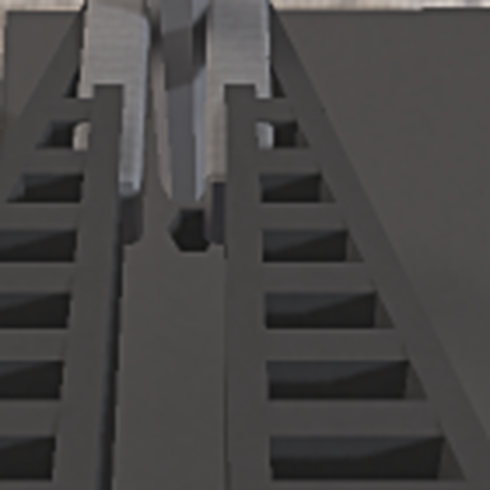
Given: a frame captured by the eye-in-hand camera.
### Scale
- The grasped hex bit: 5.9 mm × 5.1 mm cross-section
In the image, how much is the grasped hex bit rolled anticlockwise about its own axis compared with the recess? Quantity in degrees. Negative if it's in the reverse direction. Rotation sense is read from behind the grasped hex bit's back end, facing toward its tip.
-1
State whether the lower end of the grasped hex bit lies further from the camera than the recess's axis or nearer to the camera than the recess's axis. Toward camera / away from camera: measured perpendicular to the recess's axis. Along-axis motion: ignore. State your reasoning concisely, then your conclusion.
Tip at x=184, y=183, recess at x=193, y=229
Gap along the axis ≈ 6.9 mm
Pushed straight in, it lands at x=185, y=204
Its miss has a component of 25.3 px further from the camera
Scale that way ≈ 7.57 px/mm
Offset = 25.3 / 7.57 = 3.3 mm
So: Further
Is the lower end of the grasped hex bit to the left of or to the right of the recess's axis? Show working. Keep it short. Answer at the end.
Tip at x=184, y=183, recess at x=193, y=229
Gap along the axis ≈ 6.9 mm
Pushed straight in, it lands at x=185, y=204
Its miss has a component of 6.3 px to the left
Scale that way ≈ 8.03 px/mm
Offset = 6.3 / 8.03 = 0.8 mm
So: Left
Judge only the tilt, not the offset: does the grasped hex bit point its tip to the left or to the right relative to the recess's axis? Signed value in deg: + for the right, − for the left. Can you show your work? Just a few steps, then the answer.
Tip at x=184, y=183
30 mm back along its center line: x=180, y=72
If it were straight, that would be at x=180, y=72
The difference has a component of 0.0 px to the right
At about 9.63 px/mm, that's 0.0 / 9.63 = 0.0 mm
Its back end leans asin(0.0 / 30) = 0° that way
So: 0
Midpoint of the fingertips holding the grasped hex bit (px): x=178, y=10
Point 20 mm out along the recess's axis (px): x=190, y=166
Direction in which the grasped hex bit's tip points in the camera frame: [0.00, 0.49, 0.87]
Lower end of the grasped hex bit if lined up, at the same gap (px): x=192, y=209
